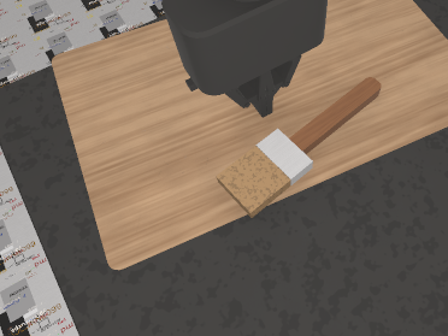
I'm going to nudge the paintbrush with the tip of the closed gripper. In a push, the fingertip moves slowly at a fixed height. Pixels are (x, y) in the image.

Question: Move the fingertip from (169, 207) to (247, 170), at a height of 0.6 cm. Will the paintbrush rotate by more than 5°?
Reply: No.
